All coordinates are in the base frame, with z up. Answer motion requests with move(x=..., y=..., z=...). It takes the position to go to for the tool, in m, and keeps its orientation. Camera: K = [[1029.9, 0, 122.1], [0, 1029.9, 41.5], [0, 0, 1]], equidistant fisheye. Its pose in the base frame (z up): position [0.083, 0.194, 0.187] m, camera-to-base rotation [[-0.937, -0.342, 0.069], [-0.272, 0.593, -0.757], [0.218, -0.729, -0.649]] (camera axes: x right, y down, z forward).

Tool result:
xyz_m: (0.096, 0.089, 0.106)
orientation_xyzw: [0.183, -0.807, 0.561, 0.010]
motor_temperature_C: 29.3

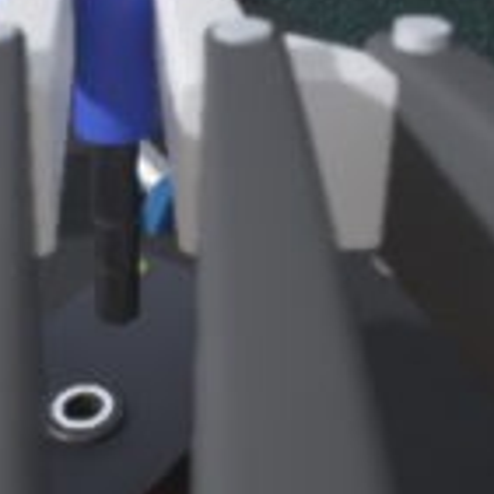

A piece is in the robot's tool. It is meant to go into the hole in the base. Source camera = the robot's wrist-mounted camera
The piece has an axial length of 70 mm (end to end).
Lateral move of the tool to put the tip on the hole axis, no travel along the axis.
move(x=0.103, y=0.090, z=0.103)
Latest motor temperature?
29.3 C
